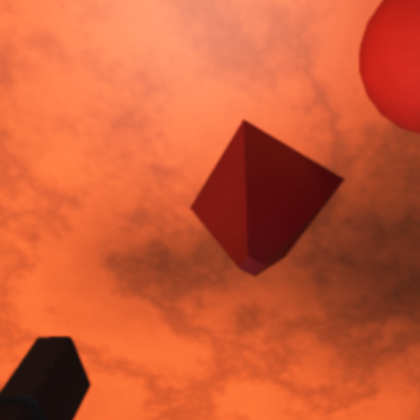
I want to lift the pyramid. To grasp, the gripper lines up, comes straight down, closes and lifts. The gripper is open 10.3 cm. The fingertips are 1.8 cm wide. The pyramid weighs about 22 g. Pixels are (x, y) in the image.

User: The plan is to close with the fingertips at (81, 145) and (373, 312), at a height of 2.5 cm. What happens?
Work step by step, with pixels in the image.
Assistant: Way in: clear.
The fingers overlap it by 1.6 cm from their tips.
Width at the pads: 1.7 cm
Once gripped, the pads press on it about 25° from head-on.
Weight: about 22 g
Center of mass: (262, 211), 0.2 cm horizontally from the middle of where it's gripped
The pads can hold that.
Answer: It's held firmly, and lifts cleanly.
